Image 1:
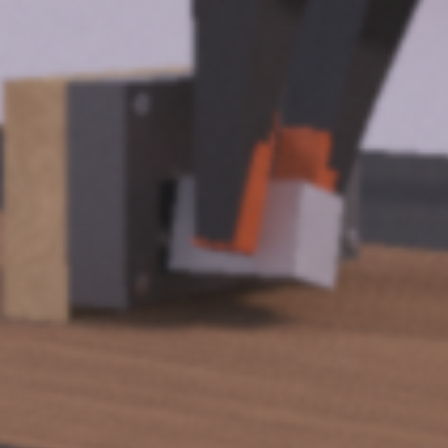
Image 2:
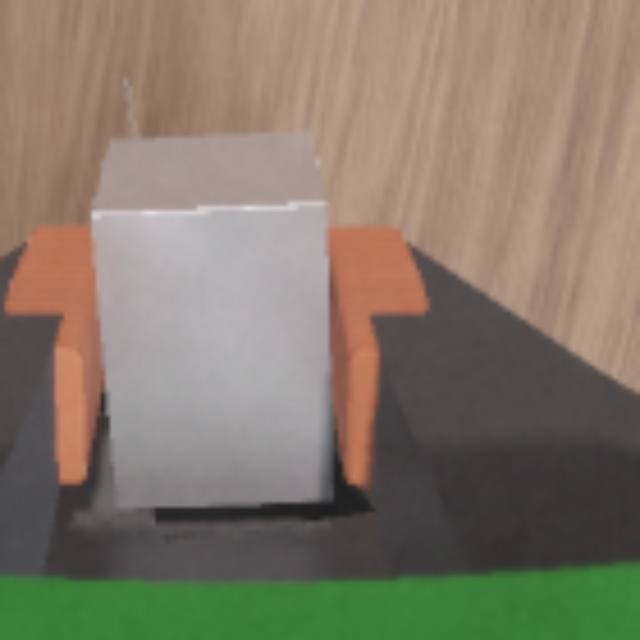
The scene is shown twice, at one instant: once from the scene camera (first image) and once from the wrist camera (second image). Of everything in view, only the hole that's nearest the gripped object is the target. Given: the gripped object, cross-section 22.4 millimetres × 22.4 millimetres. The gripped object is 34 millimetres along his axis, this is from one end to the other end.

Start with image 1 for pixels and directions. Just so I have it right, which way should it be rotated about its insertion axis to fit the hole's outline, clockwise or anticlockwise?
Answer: Anticlockwise
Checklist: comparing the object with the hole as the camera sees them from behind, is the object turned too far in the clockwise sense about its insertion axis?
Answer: Yes
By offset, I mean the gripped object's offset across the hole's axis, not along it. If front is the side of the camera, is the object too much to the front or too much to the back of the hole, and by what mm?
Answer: Too much to the back, 2 mm.
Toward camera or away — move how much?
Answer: 2 mm toward the camera.
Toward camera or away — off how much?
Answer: 2 mm away from the camera.
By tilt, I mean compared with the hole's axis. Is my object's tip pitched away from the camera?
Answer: No.
